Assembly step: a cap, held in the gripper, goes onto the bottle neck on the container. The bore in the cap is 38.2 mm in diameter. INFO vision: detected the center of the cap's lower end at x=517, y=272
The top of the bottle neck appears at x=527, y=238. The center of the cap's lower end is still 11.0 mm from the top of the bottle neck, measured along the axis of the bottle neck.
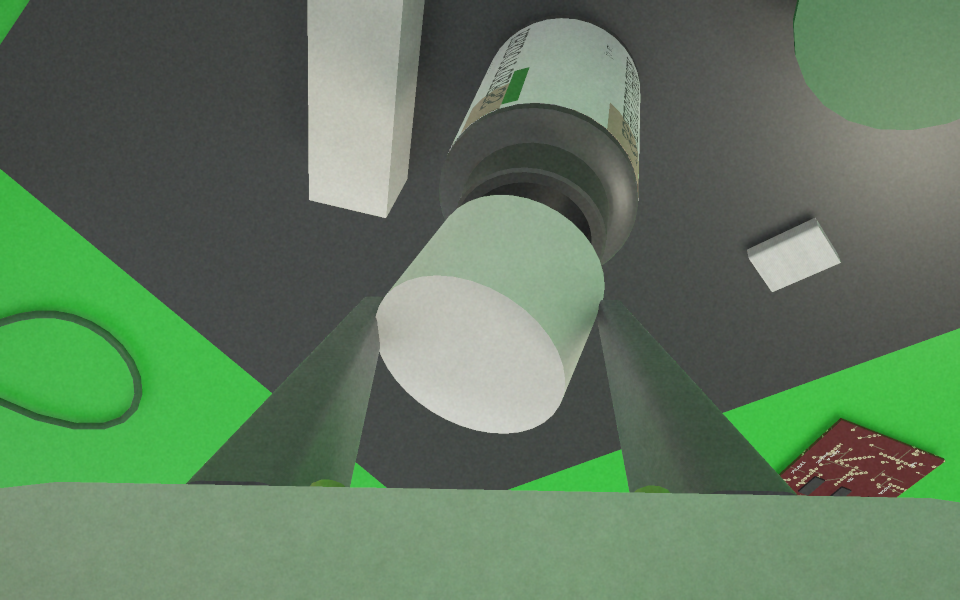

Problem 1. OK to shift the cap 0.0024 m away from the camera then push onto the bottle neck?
No. That move goes the wrong way. Swing the cap's tail end 11° right and 2° towards the camera, pivoting on its leading end. Shift the cap 0.0024 m towards the camera. Then push it straight on.
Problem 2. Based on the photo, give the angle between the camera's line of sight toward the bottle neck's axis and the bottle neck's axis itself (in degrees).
34°
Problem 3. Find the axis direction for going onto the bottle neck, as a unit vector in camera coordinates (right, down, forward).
[0.18, -0.62, 0.77]
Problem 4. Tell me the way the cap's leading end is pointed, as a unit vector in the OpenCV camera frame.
[0.37, -0.59, 0.72]
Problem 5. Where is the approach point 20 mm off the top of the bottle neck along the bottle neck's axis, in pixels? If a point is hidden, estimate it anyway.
x=515, y=288
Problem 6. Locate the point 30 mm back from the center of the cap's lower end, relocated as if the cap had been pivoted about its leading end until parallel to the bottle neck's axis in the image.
x=496, y=360
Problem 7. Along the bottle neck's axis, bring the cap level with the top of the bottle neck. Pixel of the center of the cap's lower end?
x=524, y=246
